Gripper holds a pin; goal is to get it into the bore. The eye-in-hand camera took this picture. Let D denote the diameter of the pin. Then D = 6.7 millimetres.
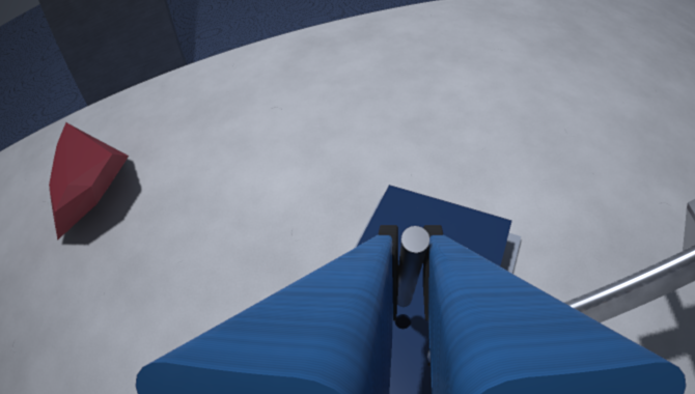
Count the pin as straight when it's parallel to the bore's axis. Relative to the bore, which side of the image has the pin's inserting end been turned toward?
Left

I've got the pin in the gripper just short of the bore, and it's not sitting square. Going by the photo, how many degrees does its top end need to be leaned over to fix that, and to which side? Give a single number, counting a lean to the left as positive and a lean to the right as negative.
2.4°

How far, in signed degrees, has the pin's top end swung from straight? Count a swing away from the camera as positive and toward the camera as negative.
-13.9°

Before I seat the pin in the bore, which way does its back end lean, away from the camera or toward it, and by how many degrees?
Toward the camera, by 13.9 degrees.
